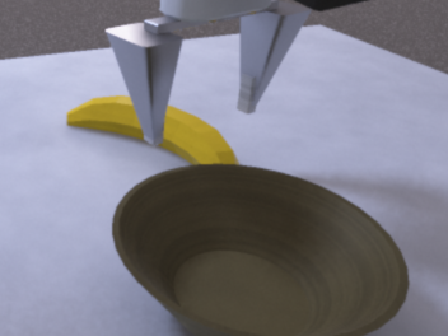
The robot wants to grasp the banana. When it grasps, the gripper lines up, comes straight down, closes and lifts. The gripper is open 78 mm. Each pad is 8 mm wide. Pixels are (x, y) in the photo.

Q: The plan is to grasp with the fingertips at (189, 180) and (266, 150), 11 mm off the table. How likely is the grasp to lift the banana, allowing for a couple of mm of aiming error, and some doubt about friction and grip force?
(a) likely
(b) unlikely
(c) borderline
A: c
